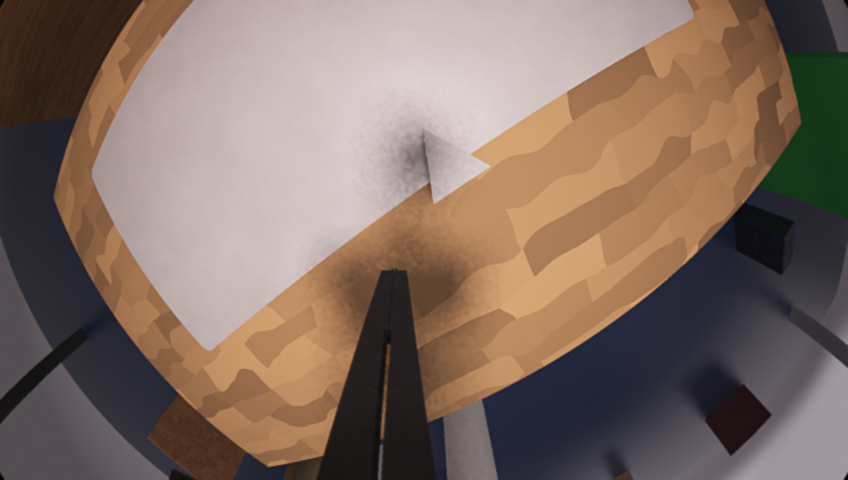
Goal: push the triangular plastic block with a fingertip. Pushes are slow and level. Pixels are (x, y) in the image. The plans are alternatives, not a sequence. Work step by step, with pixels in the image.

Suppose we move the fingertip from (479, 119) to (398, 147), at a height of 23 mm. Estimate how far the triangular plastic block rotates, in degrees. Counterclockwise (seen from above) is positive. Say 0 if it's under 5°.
Center of mass: (447, 164)
Looking along the push, its line passes 20 mm right of the center of mass.
Pushing on the right turns it counterclockwise.
Answer: 38

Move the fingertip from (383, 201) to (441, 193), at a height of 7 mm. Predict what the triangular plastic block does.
Center of mass: (447, 164)
Looking along the push, its line passes 19 mm right of the center of mass.
Pushing on the right turns it counterclockwise.
Answer: It slides, and turns counterclockwise by about 25° (seen from above).

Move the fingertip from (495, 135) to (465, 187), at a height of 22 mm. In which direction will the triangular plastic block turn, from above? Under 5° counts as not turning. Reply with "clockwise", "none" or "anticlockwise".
Center of mass: (447, 164)
Looking along the push, its line passes 16 mm left of the center of mass.
Pushing on the left turns it clockwise.
Answer: clockwise

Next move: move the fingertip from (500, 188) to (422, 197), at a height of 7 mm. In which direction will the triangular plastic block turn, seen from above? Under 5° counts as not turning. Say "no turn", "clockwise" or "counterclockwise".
Center of mass: (447, 164)
Looking along the push, its line passes 20 mm left of the center of mass.
Pushing on the left turns it clockwise.
Answer: clockwise

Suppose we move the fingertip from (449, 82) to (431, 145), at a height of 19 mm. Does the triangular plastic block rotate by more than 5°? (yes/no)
Center of mass: (447, 164)
Looking along the push, its line passes 13 mm right of the center of mass.
Pushing on the right turns it counterclockwise.
Answer: yes

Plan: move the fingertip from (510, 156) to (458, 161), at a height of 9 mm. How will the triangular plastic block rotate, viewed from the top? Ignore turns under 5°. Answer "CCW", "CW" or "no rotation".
Center of mass: (447, 164)
Looking along the push, its line passes 1 mm right of the center of mass.
The fingertip meets that side 40° from head-on, so it slides along it, and the force ends up left of the center of mass.
That turns it clockwise.
Answer: CW
